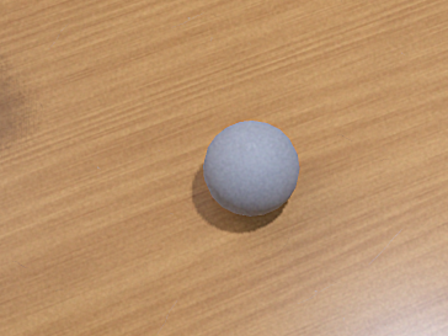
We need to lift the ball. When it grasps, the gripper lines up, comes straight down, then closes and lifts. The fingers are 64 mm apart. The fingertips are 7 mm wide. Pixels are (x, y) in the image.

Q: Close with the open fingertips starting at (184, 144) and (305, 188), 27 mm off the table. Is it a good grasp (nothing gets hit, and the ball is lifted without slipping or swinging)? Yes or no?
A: Yes
